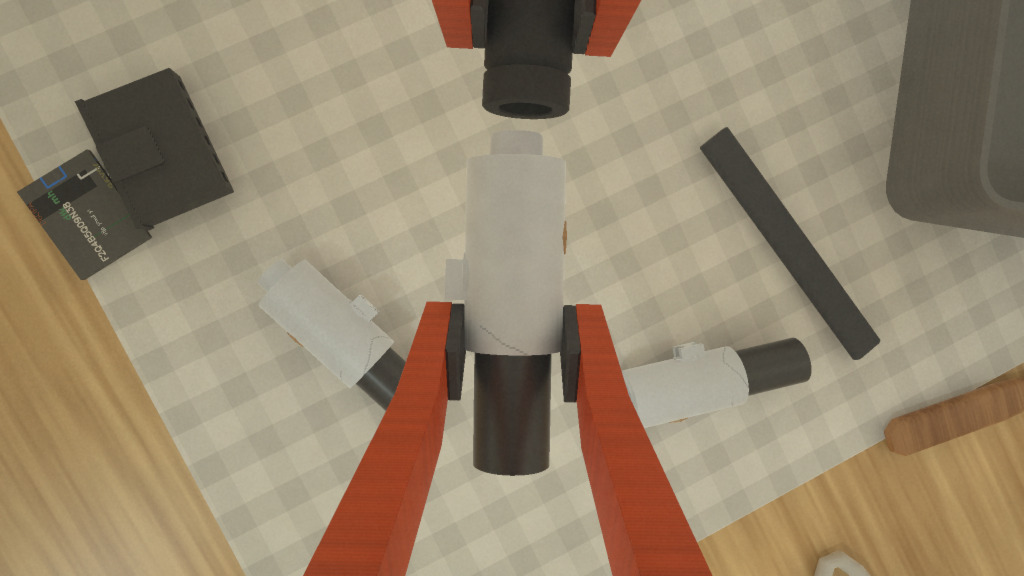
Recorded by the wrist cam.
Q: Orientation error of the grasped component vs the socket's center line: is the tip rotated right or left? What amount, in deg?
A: 2° left
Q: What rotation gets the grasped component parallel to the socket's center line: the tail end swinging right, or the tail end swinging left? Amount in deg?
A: 2° left
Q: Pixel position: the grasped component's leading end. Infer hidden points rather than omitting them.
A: (516, 135)
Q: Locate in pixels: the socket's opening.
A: (525, 109)
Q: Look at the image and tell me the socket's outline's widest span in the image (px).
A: 54
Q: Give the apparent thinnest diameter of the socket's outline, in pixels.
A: 13
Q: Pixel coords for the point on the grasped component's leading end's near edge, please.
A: (516, 130)
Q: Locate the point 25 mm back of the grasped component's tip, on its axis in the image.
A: (514, 262)
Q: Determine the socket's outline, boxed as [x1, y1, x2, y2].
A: [498, 103, 552, 116]
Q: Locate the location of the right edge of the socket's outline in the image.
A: (552, 111)
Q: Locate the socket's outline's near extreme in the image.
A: (526, 103)
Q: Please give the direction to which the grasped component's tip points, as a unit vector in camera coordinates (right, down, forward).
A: [0.02, -1.00, -0.04]
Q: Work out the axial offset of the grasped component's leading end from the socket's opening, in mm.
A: 5
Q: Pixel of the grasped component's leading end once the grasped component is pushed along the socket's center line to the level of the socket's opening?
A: (518, 108)
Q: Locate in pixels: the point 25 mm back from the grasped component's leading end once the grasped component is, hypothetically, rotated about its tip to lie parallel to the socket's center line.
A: (509, 262)
